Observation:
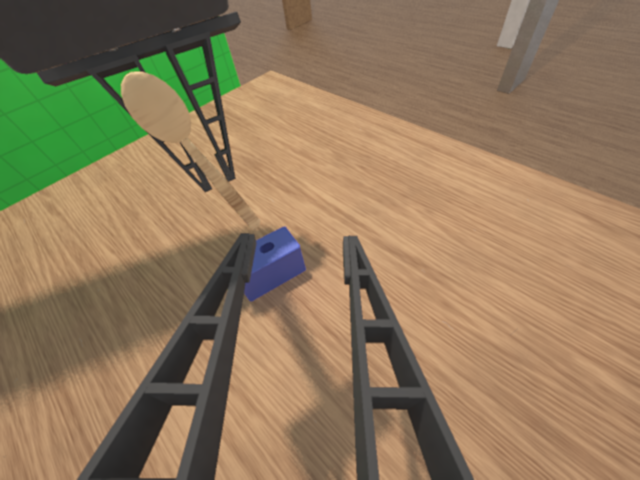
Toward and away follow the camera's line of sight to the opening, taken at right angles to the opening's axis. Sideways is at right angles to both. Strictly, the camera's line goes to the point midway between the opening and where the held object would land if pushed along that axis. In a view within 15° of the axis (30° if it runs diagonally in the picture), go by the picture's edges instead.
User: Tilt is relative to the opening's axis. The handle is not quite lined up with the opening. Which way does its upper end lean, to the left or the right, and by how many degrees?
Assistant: To the left, 13°
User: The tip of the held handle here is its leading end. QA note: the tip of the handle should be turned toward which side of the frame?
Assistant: Left
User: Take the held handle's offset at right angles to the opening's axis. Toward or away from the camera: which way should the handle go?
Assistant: Toward the camera
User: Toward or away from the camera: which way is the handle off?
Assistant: Away from the camera
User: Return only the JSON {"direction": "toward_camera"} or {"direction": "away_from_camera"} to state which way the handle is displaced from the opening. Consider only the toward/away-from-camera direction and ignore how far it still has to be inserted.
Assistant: {"direction": "away_from_camera"}
